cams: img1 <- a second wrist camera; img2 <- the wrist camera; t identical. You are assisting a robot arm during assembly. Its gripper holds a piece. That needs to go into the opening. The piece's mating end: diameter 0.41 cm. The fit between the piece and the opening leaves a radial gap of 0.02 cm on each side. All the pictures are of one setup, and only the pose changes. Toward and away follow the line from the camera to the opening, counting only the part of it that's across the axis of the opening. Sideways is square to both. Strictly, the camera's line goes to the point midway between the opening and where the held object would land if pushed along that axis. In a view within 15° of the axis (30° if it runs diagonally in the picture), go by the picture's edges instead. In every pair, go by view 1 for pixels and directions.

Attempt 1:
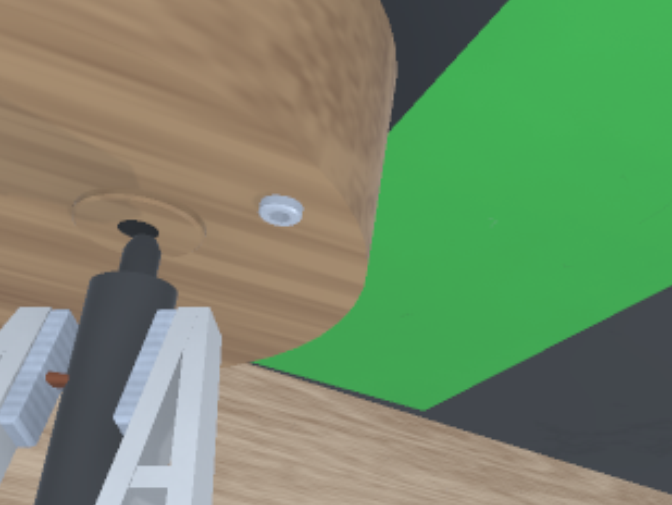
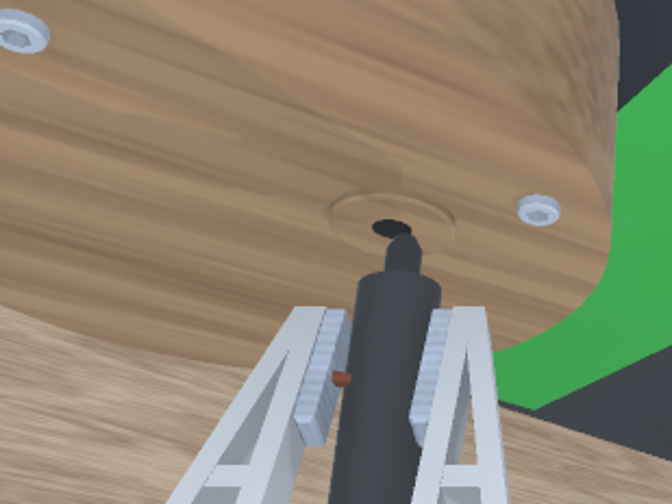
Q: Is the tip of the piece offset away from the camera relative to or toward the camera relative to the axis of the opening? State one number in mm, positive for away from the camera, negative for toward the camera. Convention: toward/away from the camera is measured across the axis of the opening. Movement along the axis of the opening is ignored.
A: -3.9

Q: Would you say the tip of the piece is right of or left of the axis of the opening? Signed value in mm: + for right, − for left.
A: 1.0

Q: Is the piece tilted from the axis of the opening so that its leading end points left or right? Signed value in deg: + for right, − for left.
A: -3

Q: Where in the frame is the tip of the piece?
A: [145, 239]

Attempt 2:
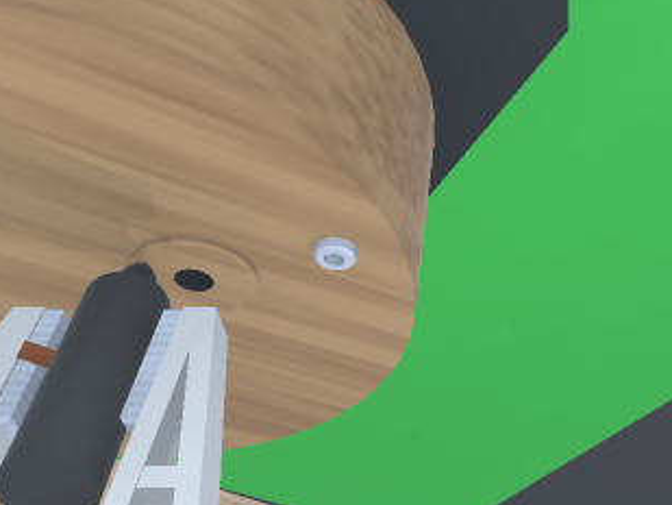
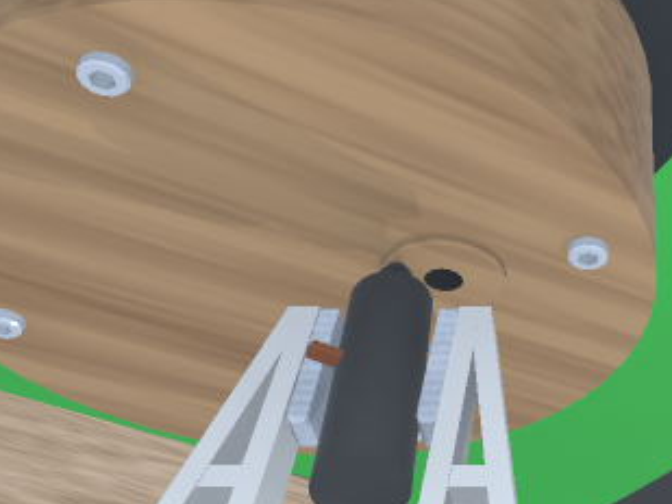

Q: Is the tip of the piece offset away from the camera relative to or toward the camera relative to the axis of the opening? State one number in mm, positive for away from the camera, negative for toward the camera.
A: -1.3

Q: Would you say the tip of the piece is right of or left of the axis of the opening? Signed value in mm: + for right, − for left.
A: -5.9

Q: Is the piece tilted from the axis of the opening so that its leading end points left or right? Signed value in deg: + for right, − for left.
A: 3

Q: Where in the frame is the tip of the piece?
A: [141, 270]

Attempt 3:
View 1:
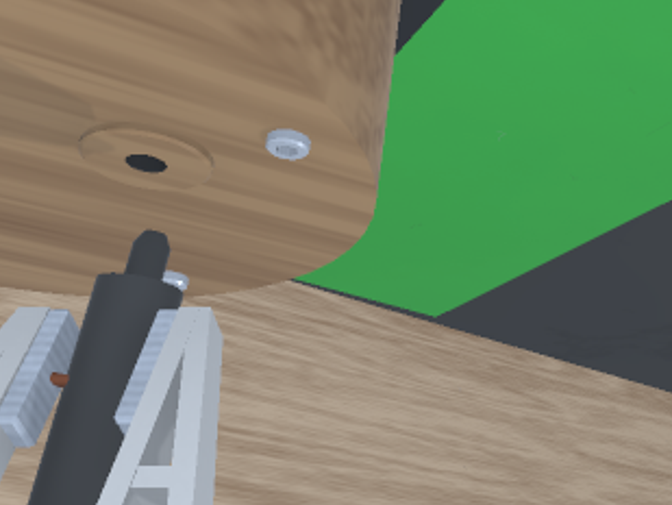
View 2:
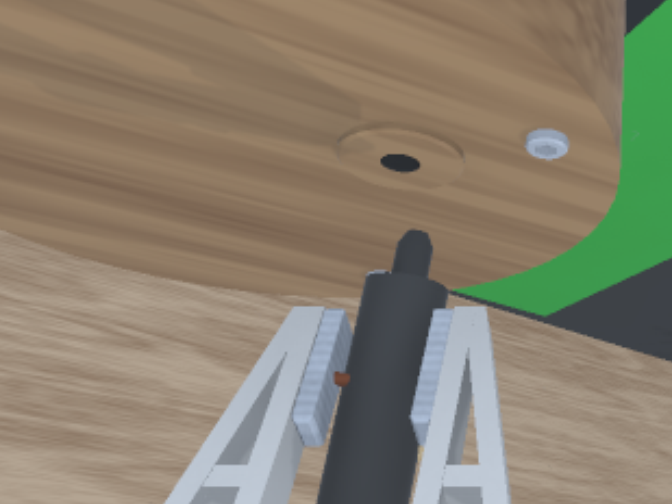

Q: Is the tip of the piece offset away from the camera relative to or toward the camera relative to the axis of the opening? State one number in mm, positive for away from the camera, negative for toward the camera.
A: -2.0

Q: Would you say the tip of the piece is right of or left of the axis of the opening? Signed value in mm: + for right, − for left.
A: 2.7

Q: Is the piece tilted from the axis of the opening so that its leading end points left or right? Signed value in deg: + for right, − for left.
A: 3

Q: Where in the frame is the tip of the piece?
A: [155, 233]

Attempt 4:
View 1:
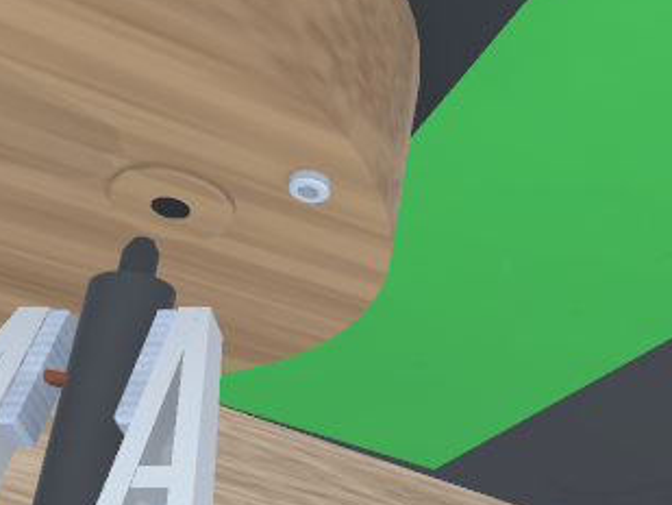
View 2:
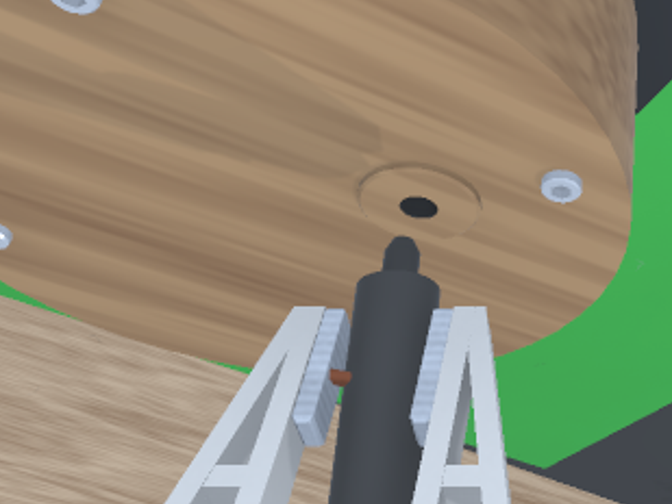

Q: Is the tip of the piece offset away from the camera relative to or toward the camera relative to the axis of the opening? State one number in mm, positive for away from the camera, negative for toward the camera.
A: -3.3

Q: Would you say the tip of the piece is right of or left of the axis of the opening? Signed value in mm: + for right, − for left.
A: -1.7

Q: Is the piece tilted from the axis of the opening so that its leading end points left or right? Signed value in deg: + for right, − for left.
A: -5

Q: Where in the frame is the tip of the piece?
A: [143, 241]
